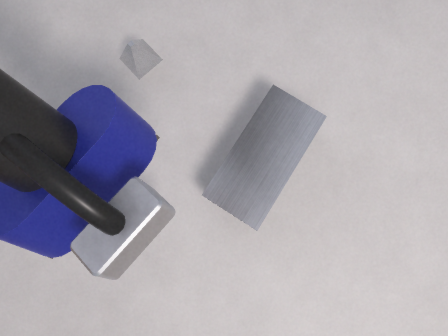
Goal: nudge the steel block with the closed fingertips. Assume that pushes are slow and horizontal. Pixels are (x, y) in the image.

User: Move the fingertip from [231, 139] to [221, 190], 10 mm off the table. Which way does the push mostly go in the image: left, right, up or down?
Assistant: down

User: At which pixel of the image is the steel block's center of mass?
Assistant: [264, 159]

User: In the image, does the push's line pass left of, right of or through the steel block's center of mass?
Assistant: Left of it

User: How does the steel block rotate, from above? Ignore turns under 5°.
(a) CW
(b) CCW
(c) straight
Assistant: b
